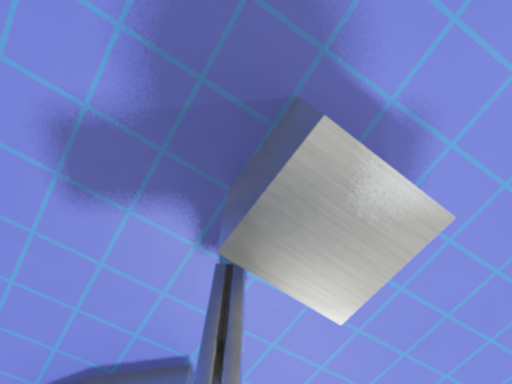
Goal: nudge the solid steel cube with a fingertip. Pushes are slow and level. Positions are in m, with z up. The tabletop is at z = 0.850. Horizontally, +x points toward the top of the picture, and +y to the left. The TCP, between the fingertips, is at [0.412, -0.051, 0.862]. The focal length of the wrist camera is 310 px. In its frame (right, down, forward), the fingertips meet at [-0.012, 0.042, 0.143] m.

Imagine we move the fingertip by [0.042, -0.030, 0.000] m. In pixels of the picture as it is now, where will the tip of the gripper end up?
[301, 200]

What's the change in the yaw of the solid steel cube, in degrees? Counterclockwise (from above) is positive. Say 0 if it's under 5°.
0
